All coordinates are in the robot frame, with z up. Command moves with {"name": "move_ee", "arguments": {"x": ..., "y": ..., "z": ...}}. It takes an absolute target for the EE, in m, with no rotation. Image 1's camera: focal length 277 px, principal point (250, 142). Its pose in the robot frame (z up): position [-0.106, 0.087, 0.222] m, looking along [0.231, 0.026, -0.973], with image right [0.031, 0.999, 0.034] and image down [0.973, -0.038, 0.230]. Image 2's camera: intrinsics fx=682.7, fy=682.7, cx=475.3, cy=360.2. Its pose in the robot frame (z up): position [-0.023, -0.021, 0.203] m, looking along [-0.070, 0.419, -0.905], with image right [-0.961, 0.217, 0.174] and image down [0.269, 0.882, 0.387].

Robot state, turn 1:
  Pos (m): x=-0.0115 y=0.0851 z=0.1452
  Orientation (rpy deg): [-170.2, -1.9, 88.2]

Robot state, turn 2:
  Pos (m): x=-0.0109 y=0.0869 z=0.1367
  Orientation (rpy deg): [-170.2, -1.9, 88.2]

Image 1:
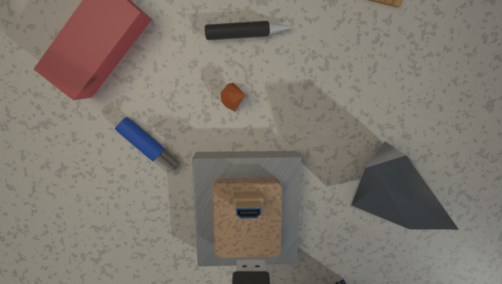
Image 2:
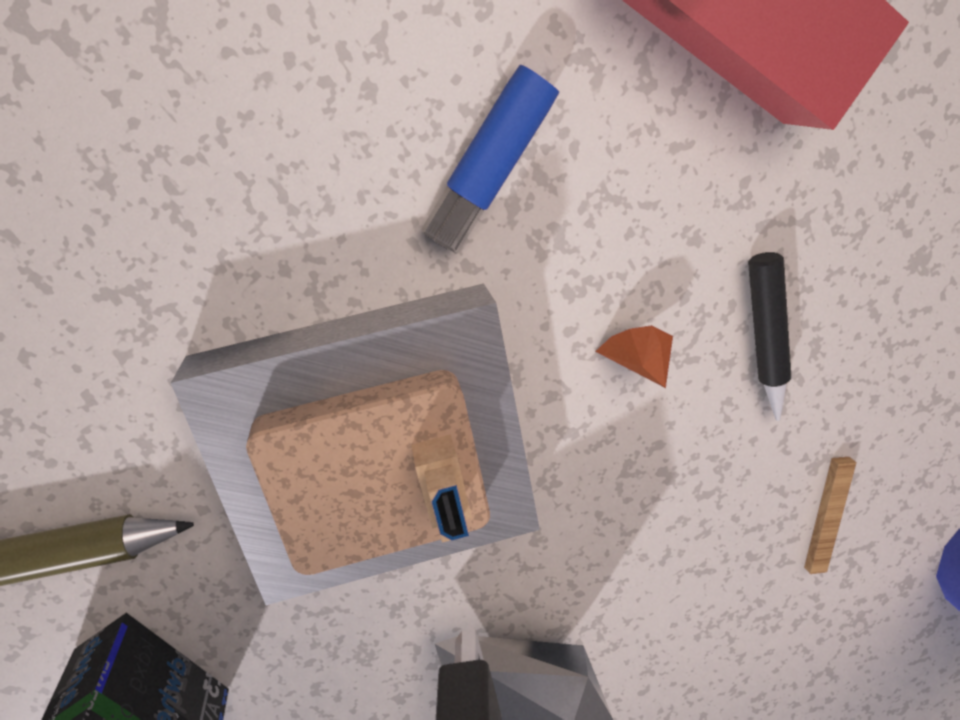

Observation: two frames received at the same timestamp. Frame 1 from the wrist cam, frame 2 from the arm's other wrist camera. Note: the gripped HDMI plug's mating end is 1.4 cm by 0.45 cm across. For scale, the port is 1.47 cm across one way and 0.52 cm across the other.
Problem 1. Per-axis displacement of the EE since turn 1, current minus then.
x=0.0006 y=0.0018 z=-0.0085
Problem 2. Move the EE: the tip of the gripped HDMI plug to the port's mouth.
{"name": "move_ee", "arguments": {"x": -0.0131, "y": 0.0870, "z": 0.0896}}
